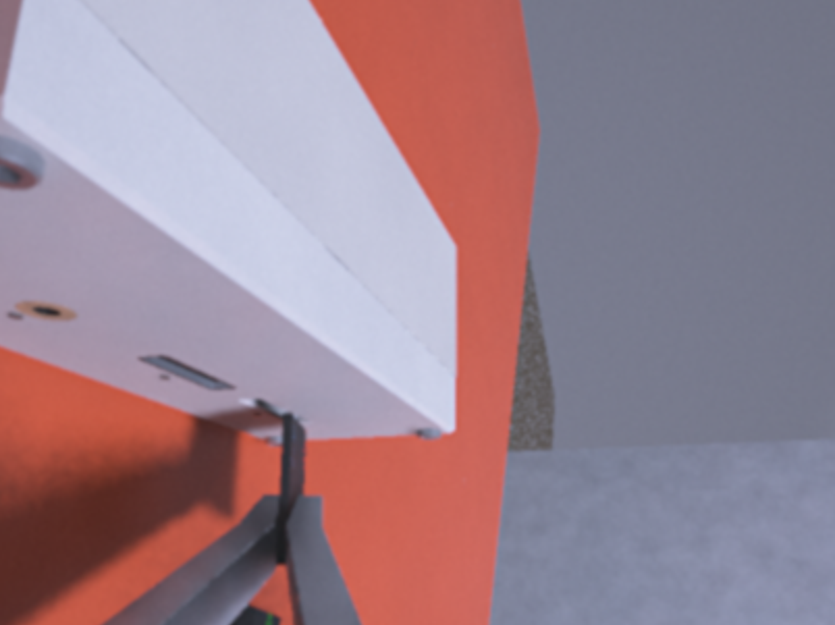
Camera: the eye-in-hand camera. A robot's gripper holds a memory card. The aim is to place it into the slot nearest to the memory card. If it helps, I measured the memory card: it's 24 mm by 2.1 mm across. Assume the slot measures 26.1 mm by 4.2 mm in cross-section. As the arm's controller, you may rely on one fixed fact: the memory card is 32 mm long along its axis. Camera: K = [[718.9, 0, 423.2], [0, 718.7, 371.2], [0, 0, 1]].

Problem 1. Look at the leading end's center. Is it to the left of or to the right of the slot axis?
Right

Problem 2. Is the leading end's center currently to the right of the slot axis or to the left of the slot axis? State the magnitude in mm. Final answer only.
3.9 mm right

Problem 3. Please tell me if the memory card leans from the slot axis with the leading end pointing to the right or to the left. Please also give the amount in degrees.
1° left

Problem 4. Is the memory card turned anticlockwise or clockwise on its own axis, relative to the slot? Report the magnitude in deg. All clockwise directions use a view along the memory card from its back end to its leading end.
19° clockwise

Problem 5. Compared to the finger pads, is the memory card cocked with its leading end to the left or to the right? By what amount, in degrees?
1° left

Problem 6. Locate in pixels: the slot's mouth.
(279, 412)

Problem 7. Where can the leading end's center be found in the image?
(295, 422)

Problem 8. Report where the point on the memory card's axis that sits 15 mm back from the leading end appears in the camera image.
(292, 487)

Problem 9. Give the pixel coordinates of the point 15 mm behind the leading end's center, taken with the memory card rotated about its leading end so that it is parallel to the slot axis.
(291, 486)

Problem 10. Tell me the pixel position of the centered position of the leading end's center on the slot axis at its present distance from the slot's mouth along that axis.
(278, 421)

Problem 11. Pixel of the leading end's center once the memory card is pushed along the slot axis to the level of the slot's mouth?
(296, 413)

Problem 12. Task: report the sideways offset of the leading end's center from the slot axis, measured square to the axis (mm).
3.9
